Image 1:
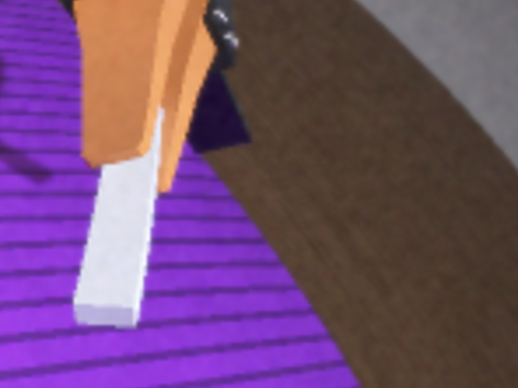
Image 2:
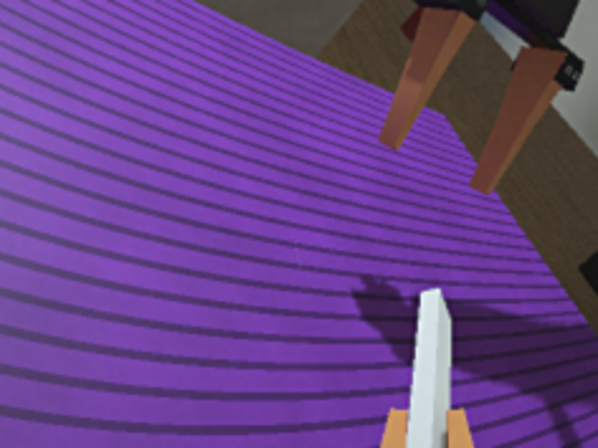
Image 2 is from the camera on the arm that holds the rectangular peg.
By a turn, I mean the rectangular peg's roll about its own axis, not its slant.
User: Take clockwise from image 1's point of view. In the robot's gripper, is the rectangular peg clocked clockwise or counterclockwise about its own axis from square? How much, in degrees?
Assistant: 17° clockwise
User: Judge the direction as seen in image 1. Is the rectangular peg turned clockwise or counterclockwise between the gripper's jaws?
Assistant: clockwise
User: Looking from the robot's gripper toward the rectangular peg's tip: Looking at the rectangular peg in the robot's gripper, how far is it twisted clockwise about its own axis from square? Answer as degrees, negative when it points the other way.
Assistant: -17
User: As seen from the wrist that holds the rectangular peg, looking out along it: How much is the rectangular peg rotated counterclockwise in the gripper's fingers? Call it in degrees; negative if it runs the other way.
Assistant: 17
